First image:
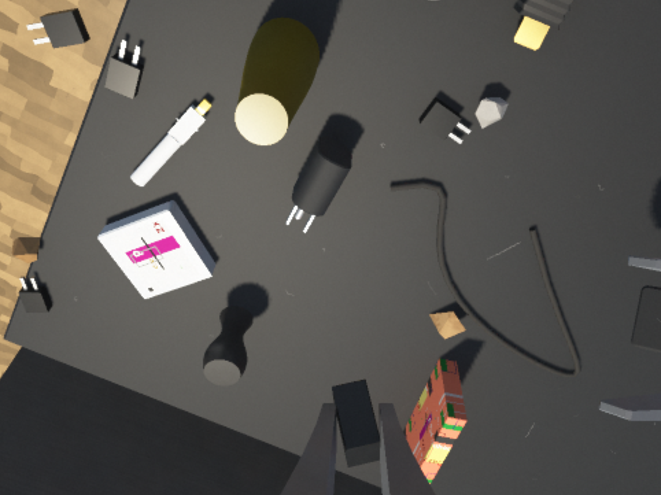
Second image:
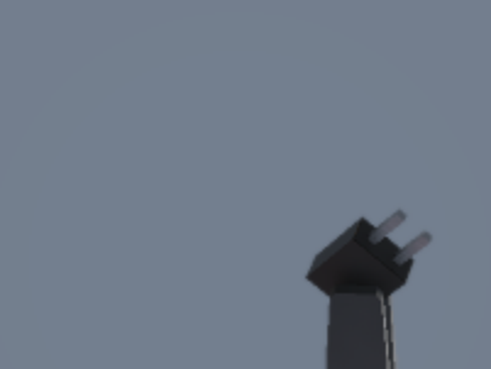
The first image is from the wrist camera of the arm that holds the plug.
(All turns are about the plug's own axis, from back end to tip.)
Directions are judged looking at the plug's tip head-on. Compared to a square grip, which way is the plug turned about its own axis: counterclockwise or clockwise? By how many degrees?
Clockwise, 13 degrees

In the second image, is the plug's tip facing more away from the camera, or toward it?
Toward
